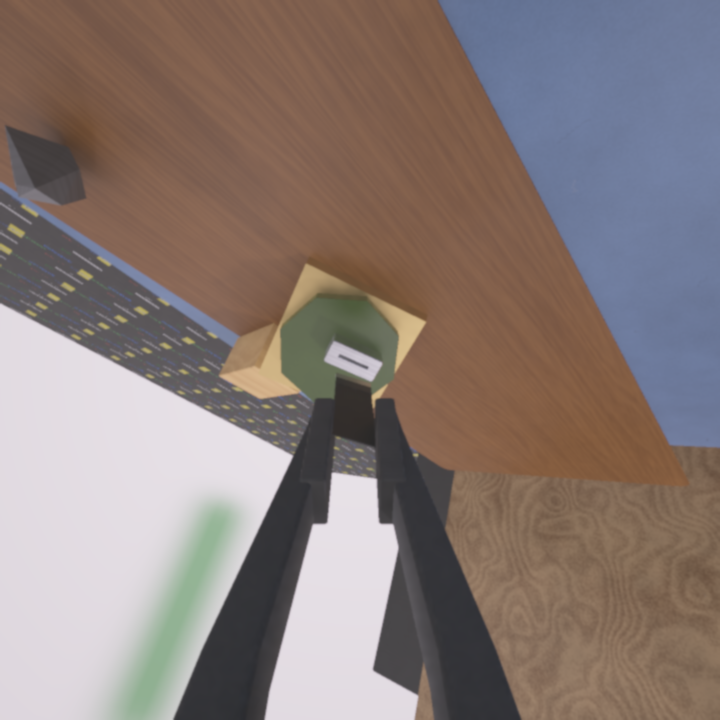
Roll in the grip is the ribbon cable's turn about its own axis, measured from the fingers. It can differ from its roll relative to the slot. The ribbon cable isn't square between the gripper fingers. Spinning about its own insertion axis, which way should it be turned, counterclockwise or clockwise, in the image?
counterclockwise
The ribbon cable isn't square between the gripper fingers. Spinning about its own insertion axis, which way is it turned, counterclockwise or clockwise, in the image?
clockwise
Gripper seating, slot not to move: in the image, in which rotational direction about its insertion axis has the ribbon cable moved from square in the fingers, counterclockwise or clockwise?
Clockwise
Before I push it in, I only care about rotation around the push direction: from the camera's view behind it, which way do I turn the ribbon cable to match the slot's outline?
Clockwise
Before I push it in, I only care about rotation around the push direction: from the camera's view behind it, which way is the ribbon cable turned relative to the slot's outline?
Counterclockwise
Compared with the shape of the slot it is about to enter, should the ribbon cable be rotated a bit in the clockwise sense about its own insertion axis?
Yes
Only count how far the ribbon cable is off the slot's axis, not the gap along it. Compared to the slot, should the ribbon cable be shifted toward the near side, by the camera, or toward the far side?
Toward the far side, 6.4 mm.
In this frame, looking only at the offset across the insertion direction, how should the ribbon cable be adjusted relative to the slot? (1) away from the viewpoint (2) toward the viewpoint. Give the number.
1
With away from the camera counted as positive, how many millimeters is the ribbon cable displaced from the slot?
-6.4 mm
